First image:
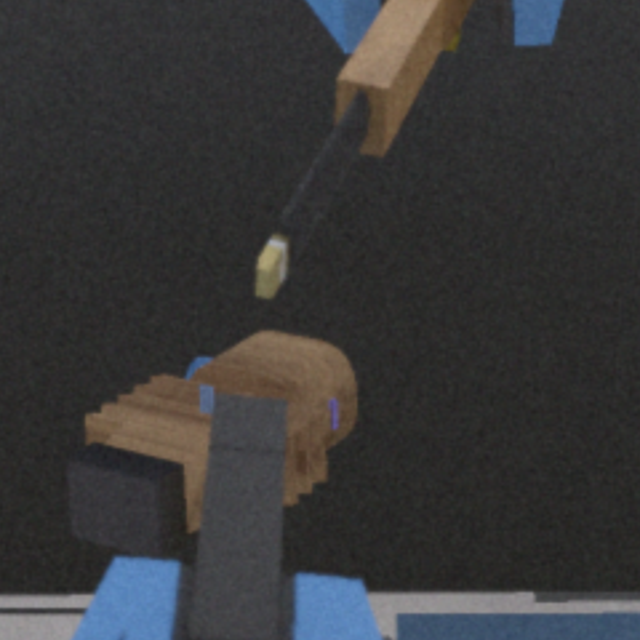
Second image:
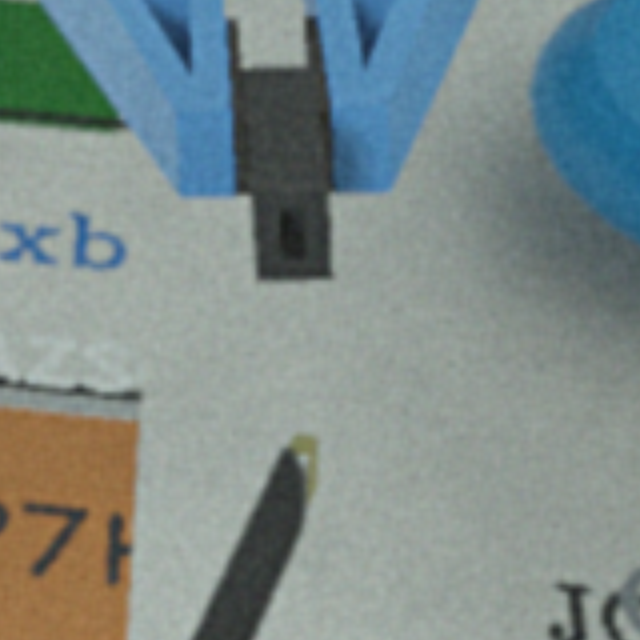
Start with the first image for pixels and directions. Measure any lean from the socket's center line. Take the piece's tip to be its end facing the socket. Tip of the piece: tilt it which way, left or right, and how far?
16.3° to the right

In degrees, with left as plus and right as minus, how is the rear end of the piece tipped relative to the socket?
-16.3°

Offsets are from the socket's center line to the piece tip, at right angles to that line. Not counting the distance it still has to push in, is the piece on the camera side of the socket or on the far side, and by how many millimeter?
On the far side, 3.8 mm.

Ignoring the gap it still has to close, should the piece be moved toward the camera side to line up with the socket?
Yes
